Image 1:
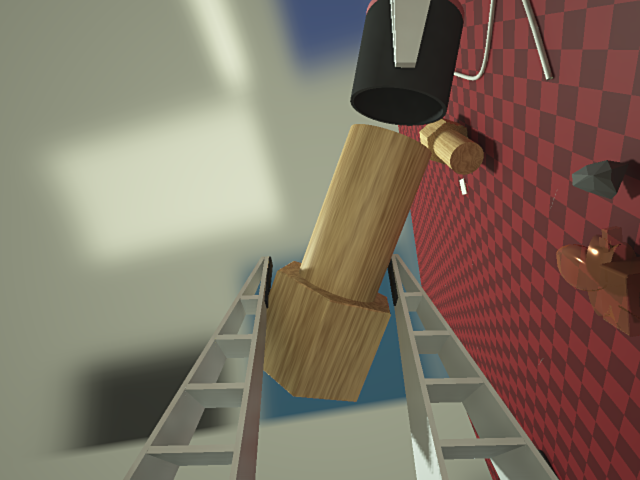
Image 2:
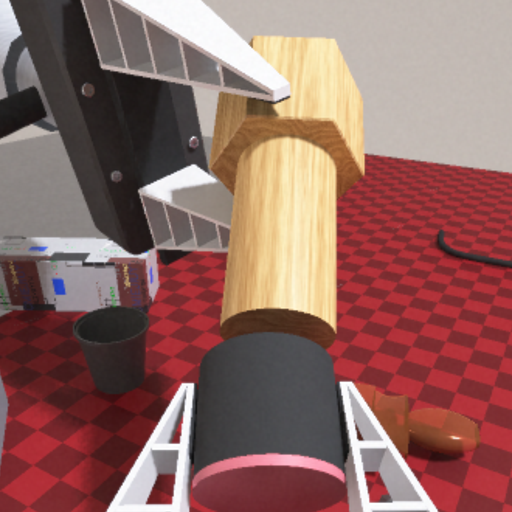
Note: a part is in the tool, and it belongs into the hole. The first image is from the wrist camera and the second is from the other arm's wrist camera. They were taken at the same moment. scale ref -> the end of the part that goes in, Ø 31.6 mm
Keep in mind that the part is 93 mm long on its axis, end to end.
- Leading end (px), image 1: (390, 141)
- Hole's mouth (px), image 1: (397, 108)
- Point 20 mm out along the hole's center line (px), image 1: (386, 162)
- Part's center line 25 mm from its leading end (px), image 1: (366, 204)
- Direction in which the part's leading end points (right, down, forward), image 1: [0.34, -0.93, -0.11]
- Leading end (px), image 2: (277, 336)
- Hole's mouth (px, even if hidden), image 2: (266, 371)
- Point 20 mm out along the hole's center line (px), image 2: (264, 311)
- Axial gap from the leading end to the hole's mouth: 11 mm
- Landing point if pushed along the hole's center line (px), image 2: (278, 371)
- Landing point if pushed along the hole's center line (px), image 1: (396, 111)
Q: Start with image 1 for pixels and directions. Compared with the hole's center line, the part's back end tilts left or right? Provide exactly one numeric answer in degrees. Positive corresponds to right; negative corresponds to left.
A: -10
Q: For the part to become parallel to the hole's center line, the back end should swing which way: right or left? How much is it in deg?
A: 10 degrees right
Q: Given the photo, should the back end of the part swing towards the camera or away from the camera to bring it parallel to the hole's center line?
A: Towards
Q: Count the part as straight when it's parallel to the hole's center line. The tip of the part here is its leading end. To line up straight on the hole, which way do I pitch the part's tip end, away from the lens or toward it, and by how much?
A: Away from the lens, 4°
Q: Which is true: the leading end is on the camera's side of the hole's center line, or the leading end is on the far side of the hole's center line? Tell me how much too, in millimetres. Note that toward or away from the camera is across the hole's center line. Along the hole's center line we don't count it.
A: 3 mm to the far side
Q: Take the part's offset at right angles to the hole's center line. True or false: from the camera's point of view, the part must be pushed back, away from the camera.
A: False
